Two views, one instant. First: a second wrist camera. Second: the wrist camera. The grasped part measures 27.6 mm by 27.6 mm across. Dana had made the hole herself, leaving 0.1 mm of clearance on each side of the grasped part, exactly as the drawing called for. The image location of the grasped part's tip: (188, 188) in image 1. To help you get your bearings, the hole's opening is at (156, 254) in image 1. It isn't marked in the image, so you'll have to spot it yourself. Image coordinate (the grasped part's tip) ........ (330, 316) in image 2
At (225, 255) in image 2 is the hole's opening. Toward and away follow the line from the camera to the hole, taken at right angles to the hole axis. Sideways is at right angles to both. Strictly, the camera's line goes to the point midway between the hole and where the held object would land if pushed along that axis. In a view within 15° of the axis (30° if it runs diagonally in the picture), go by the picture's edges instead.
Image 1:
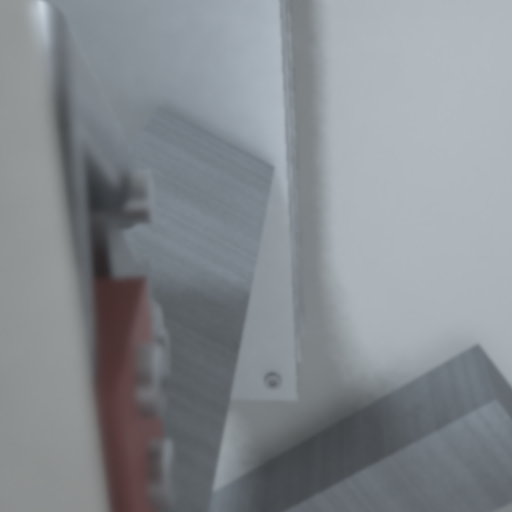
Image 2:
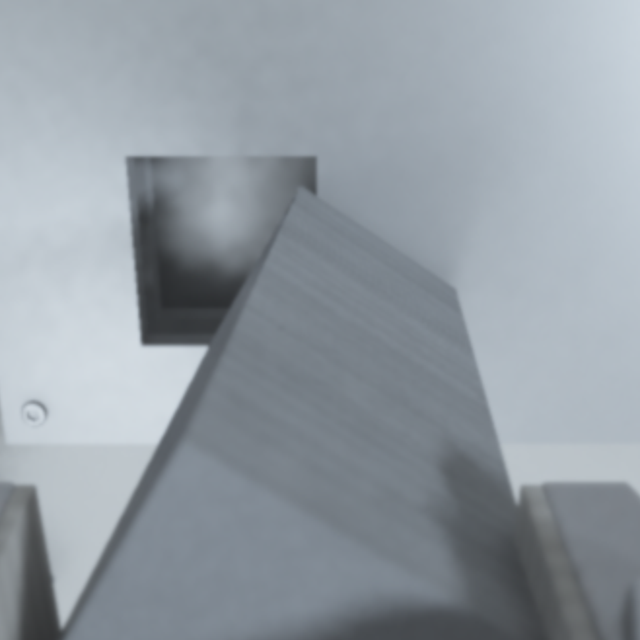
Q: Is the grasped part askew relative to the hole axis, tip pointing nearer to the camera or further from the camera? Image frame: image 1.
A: Nearer

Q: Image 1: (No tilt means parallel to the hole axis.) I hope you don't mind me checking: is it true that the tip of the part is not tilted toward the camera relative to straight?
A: No

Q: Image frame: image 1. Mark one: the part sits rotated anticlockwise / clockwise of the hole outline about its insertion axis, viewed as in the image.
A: clockwise

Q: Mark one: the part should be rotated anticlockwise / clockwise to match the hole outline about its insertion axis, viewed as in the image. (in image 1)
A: anticlockwise

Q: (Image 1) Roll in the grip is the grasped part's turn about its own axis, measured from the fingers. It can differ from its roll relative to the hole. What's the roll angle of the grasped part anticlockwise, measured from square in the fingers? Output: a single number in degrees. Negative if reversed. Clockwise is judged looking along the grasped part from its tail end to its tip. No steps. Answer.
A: -32

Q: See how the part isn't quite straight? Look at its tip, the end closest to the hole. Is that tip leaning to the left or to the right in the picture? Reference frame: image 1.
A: Left

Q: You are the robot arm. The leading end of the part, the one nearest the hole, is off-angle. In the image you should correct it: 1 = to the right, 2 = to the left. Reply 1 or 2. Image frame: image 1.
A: 1

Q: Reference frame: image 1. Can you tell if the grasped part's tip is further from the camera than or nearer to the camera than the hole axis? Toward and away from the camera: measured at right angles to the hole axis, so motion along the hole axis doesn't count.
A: Nearer

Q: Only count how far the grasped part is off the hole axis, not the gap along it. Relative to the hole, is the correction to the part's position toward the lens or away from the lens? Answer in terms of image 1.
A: Away from the lens
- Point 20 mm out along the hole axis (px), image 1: (137, 293)
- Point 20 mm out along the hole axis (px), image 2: (214, 285)
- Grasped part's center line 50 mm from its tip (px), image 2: (312, 430)
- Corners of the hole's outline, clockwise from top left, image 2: (125, 156), (317, 156), (316, 346), (140, 346)
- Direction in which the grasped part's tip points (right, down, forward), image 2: [0.06, -0.48, 0.87]
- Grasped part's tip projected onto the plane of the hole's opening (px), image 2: (330, 314)
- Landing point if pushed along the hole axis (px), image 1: (189, 186)
